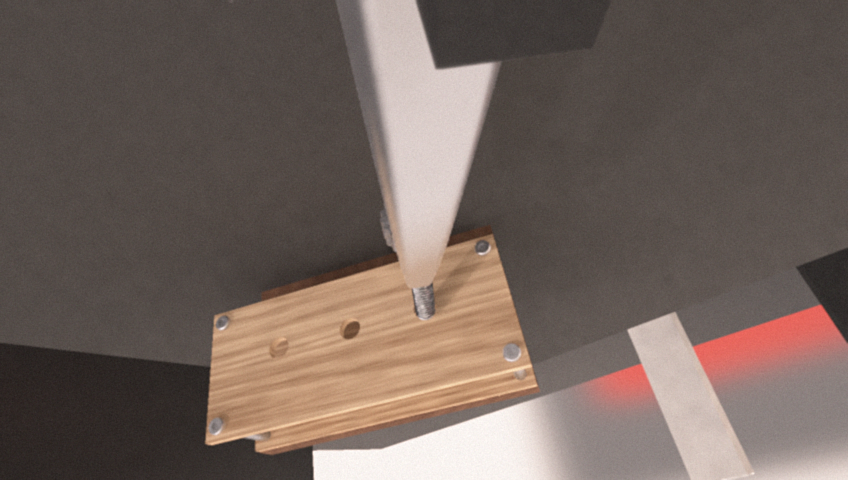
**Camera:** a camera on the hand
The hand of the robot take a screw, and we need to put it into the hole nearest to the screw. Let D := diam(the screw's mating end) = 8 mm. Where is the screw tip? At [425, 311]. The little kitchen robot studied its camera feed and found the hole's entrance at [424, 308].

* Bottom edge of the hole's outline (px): [424, 318]
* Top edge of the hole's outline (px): [424, 297]
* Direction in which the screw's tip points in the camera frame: [0.08, 0.62, 0.78]
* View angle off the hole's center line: 26°
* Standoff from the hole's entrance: 2.9 mm
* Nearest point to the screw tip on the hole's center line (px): [422, 305]
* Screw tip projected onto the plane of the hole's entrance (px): [427, 314]
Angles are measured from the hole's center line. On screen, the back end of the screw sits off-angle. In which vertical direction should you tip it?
Down
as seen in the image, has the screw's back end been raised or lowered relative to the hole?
it's been raised.
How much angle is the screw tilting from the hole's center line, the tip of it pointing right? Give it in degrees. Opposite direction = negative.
-11
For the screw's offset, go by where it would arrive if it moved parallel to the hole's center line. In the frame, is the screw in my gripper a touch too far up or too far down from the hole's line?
down
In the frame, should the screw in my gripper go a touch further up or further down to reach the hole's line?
up
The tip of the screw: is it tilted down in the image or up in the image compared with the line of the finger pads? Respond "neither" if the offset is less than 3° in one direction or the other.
Down
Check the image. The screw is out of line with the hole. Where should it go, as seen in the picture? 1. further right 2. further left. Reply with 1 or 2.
2
